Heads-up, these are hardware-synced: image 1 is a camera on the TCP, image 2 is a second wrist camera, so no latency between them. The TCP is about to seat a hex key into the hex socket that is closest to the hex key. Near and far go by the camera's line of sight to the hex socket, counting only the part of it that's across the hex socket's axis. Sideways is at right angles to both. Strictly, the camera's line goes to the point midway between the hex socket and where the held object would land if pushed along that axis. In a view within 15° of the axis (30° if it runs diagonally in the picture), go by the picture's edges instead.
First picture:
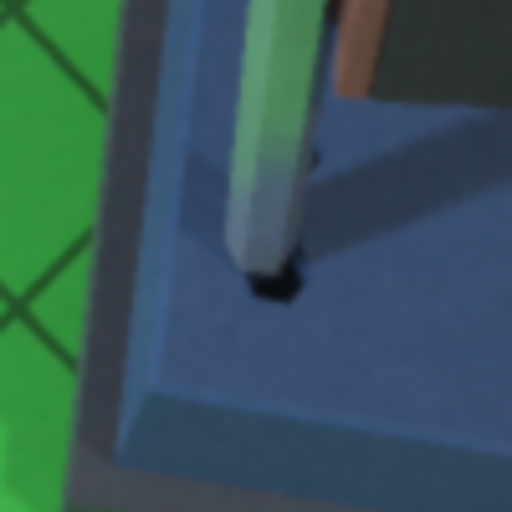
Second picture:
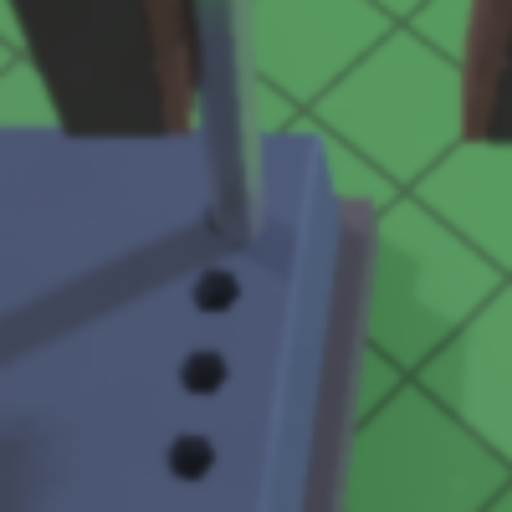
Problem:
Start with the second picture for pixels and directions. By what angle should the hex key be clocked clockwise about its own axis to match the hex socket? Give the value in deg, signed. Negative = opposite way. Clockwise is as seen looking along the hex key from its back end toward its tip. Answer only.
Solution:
6

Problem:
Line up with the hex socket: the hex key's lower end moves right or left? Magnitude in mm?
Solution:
left, 0.7 mm

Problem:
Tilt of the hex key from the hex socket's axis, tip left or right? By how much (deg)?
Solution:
left, 5 deg

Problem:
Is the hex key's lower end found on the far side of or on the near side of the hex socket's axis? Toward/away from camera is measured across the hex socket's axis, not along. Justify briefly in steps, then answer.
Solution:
The second picture: tip at [239, 224], hex socket at [228, 212]
The first picture: tip at [260, 243], hex socket at [275, 268]
Let g be the gap along the axis, d the offset away from the second picture's camera, and s the offset to the right in the second picture
s ≈ 0.7 mm
In the second picture it looks -1.7 mm out along the axis: 0.46 g + 0.89 d = -1.7
In the first picture it looks 1.0 mm out along the axis: 0.36 g - 0.63 d - 0.69 s = 1.0
Solving: g = 0.4 mm, d = -2.1 mm
Answer: near side

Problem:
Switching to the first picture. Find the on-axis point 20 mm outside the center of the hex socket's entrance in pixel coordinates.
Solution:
[327, 173]

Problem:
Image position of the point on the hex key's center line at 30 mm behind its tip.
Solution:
[287, 57]

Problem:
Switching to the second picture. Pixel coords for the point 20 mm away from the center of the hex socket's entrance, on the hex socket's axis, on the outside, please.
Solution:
[197, 129]

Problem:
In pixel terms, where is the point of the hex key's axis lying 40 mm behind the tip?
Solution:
[223, 58]

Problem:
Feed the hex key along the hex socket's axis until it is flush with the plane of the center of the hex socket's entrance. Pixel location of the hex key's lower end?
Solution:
[240, 225]

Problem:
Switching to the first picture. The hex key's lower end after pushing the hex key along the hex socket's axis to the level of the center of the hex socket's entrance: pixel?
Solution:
[259, 245]

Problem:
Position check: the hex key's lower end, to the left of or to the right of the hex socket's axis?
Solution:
left
